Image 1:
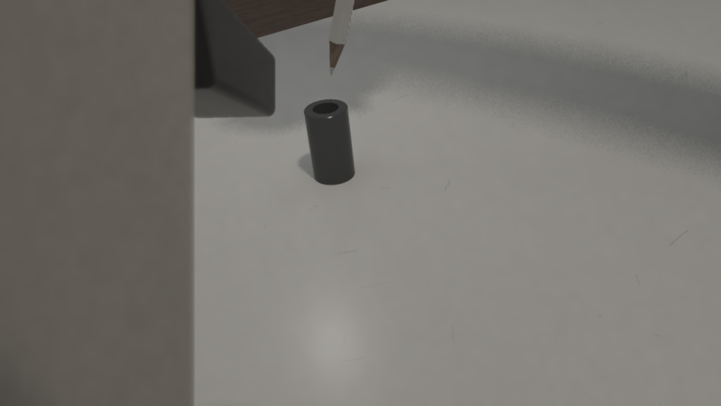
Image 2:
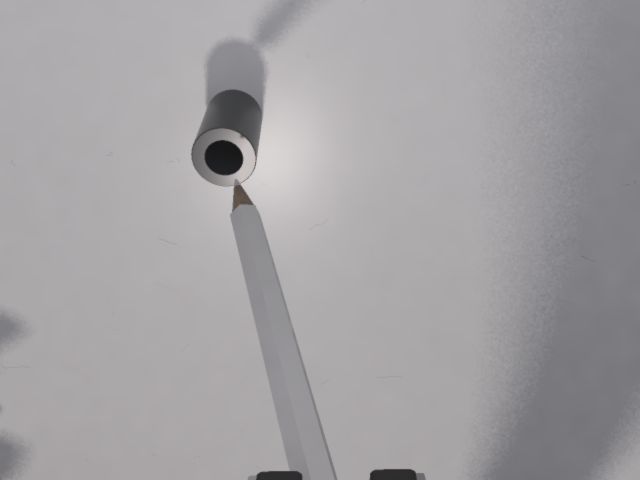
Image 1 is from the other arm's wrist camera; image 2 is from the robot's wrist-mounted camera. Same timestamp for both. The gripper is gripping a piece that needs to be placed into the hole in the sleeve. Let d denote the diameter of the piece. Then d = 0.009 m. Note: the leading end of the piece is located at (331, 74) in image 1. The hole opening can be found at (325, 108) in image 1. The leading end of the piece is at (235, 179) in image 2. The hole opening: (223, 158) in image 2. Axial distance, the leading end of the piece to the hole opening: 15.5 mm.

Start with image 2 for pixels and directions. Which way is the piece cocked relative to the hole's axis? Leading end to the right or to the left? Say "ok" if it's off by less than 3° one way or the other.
Left
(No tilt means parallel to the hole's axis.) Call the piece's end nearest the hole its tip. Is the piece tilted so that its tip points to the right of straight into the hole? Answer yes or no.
no
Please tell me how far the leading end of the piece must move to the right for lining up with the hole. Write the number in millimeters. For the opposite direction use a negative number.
-5.2
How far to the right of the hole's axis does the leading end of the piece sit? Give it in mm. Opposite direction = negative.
+5.2
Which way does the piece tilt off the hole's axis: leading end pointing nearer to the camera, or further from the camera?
Nearer
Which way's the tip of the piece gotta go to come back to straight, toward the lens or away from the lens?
Away
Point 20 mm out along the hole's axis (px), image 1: (320, 69)
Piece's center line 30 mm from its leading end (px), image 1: (342, 13)
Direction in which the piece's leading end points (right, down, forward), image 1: [-0.20, 0.81, 0.55]
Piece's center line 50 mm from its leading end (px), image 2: (267, 301)
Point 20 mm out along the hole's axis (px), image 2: (216, 186)
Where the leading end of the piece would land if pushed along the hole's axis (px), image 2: (240, 158)
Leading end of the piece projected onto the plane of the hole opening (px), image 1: (334, 104)
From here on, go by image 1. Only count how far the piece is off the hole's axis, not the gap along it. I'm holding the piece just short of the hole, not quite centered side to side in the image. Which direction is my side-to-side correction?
Leftward.
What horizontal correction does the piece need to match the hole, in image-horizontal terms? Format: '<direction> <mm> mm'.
left 4.6 mm
